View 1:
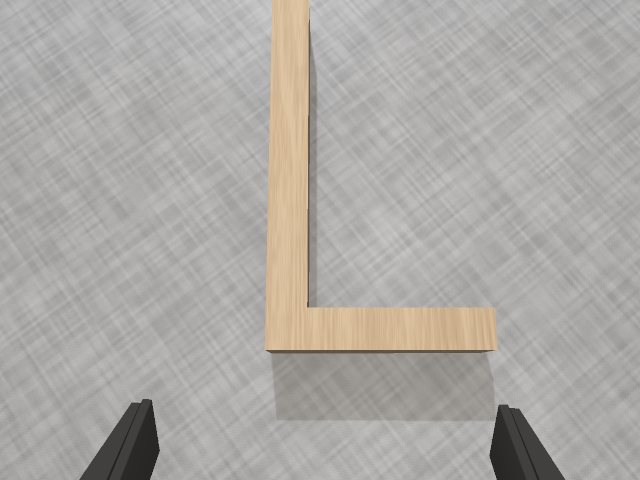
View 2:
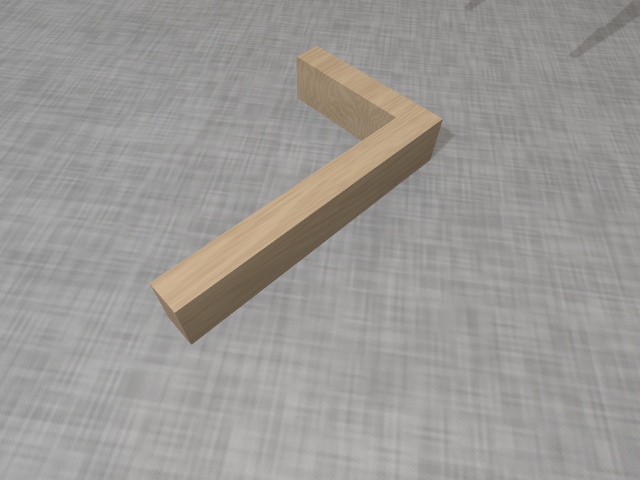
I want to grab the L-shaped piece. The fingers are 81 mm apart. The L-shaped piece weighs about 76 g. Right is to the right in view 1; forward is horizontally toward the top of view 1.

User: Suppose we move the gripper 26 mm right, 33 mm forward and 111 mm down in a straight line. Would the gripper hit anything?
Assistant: Yes.
